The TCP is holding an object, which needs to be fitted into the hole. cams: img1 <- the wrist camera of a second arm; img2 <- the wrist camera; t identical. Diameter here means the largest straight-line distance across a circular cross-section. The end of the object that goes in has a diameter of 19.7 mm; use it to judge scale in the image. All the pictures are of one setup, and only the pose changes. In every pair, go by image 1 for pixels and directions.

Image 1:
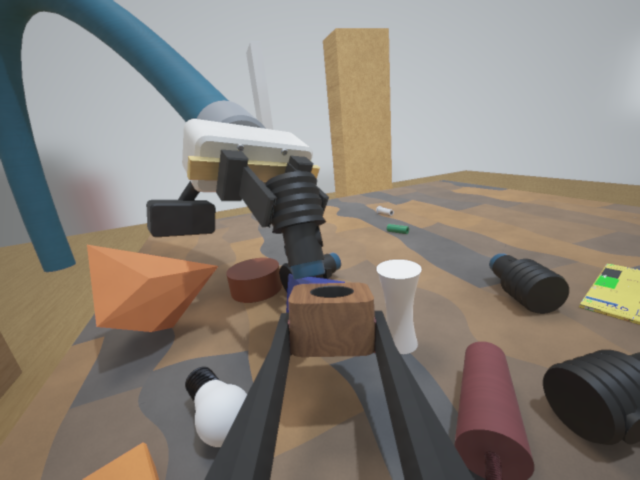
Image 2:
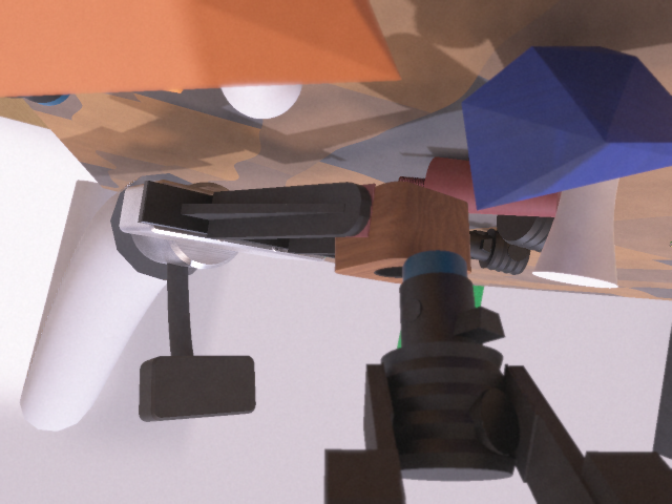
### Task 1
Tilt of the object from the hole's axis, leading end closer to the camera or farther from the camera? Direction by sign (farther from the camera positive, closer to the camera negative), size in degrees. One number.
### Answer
-12

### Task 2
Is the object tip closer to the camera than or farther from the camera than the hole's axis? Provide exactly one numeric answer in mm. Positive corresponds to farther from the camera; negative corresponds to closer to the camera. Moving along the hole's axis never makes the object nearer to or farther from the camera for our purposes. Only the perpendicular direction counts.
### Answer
25
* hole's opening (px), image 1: (331, 291)
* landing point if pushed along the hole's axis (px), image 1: (309, 280)
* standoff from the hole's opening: 3 mm

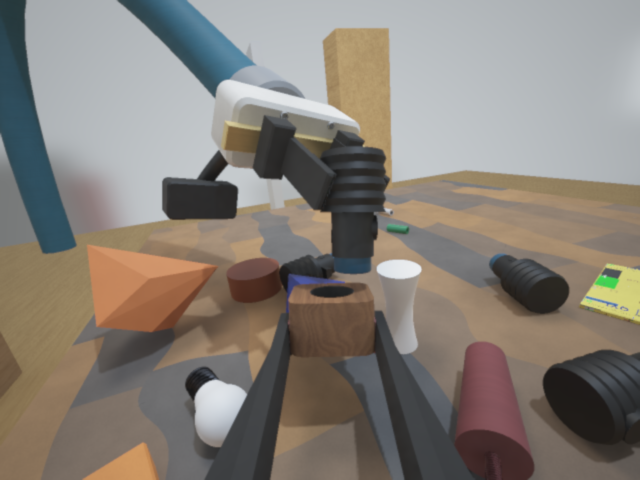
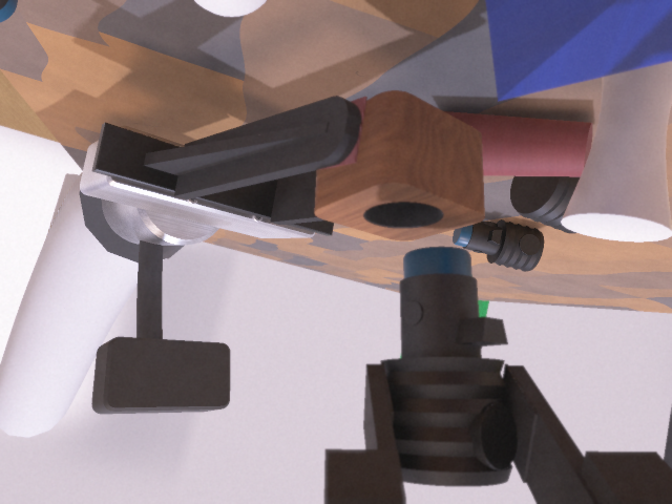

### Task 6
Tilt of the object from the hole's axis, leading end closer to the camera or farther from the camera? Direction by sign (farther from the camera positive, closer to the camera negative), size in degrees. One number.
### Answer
-1

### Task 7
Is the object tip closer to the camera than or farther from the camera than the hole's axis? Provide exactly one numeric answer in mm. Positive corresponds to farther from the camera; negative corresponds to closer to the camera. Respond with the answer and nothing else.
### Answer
3
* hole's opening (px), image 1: (331, 291)
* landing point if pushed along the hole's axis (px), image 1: (353, 289)
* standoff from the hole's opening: 10 mm

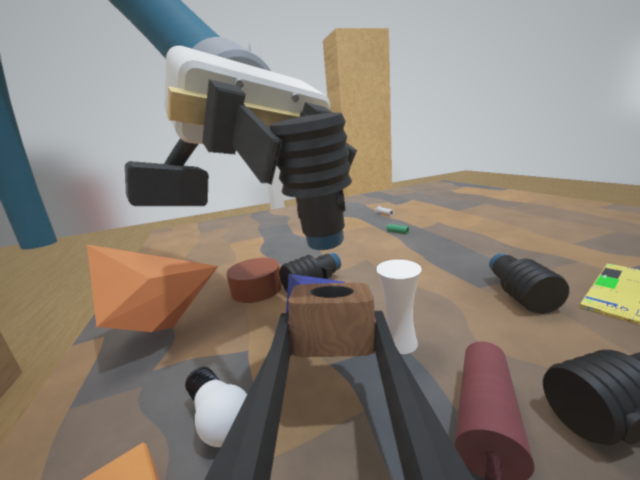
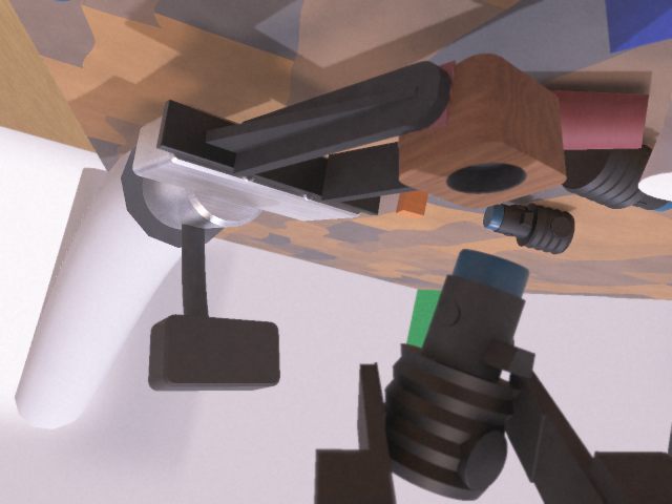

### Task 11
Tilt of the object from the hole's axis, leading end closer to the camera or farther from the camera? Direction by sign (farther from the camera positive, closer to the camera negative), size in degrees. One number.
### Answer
21

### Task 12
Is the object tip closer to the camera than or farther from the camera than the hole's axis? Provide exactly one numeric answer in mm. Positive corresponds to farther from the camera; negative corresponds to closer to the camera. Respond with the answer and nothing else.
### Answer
3
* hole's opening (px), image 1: (331, 291)
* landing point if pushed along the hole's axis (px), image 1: (327, 289)
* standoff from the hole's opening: 26 mm

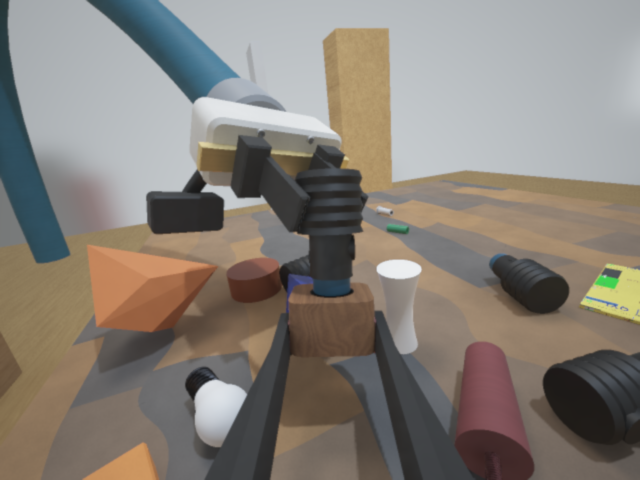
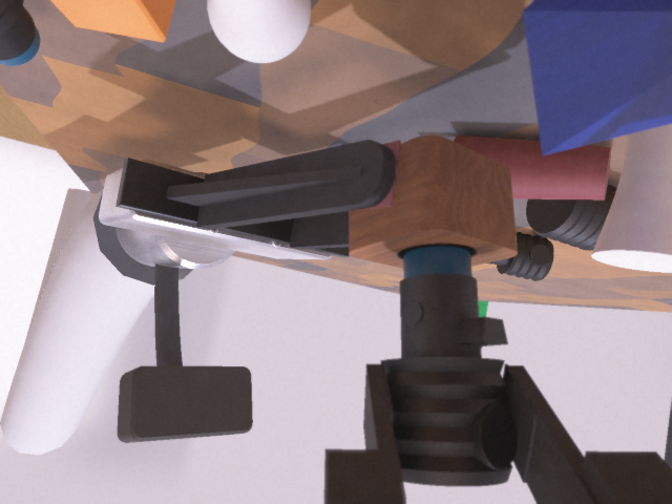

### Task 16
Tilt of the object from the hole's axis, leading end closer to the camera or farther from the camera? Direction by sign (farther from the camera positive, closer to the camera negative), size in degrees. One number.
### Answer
0

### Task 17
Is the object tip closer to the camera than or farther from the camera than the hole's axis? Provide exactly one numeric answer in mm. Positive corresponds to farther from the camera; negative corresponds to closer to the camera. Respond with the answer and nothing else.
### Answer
0
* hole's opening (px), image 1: (331, 291)
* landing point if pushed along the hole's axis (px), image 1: (331, 291)
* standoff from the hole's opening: 0 mm
